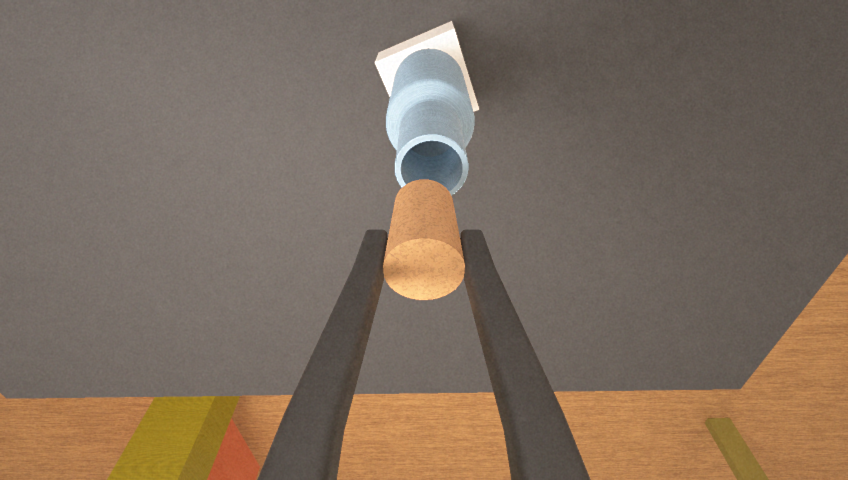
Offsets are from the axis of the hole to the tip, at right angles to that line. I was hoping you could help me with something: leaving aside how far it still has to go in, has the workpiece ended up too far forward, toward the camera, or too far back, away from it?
back
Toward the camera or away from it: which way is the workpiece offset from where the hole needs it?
Away
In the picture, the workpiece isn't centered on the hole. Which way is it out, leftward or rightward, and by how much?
Leftward, 3.7 mm
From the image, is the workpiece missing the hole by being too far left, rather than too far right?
Yes
